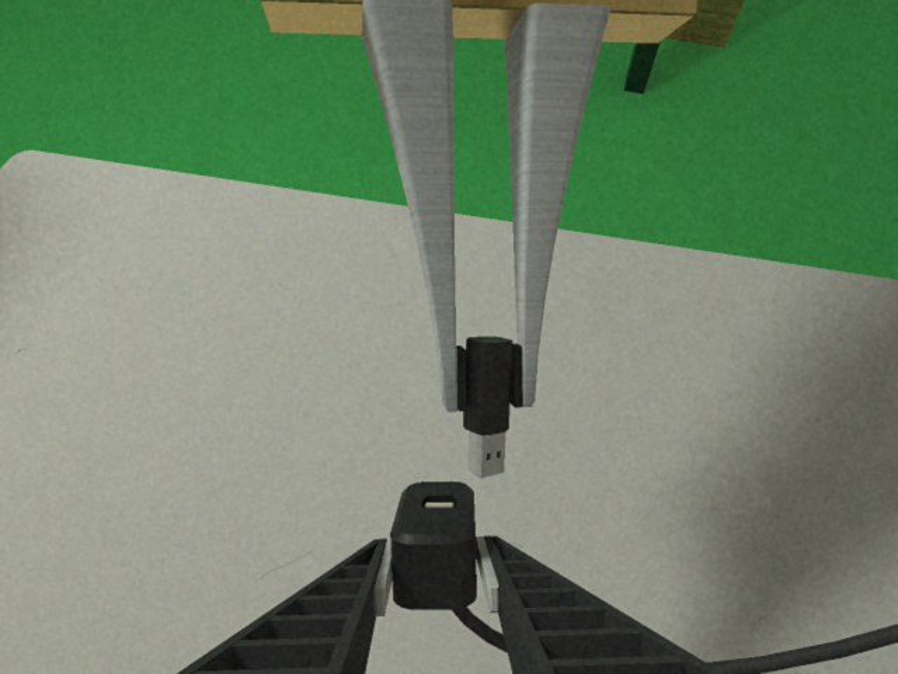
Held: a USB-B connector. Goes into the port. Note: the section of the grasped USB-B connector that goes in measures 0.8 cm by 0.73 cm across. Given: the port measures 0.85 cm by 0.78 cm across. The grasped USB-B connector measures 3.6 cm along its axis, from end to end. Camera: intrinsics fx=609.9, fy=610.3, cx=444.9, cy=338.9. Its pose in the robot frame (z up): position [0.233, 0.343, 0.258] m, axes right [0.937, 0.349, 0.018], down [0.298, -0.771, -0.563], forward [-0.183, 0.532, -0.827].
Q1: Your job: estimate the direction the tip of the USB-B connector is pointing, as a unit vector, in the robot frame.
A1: [0.24, -0.69, -0.68]
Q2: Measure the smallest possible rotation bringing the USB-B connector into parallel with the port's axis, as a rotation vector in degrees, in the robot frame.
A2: [-1, -3, 2]
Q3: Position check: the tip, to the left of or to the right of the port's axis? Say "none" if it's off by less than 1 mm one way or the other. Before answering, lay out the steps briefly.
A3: Tip at (484, 471), port at (439, 501)
Gap along the axis ≈ 0.5 mm
Pushed straight in, it lands at (484, 473)
Its miss has a component of 45.3 px to the right
Scale that way ≈ 3.91 px/mm
Offset = 45.3 / 3.91 = 11.6 mm
So: Right
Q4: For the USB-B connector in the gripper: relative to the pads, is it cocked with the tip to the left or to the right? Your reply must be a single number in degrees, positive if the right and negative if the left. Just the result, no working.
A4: -3
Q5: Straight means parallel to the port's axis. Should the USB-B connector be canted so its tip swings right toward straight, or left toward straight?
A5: Right
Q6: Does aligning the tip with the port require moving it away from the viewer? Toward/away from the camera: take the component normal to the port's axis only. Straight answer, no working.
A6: No
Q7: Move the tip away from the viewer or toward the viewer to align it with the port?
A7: Toward
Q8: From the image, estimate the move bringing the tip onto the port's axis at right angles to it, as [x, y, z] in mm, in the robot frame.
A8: [-7.0, -16.2, 14.1]
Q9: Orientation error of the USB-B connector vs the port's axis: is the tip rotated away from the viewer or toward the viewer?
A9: Away
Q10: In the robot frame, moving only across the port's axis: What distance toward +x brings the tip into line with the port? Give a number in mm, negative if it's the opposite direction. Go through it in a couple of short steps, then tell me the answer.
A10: Move to the right ≈ -11.6 mm, along [0.93, 0.36, 0.05]
Move away from the viewer ≈ -19.4 mm, along [-0.20, 0.62, -0.76]
x: -11.6 × 0.93 + -19.4 × -0.2 = -6.9 mm
So: -6.9
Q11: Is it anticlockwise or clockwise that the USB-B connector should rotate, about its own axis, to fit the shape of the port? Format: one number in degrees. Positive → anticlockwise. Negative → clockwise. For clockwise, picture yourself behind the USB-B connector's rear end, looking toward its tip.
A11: -37
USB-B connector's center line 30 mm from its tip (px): (488, 363)
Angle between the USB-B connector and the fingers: 4°
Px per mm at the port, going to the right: 4.2
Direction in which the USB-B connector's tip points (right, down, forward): [-0.03, 0.99, 0.15]
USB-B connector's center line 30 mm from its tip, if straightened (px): (481, 362)
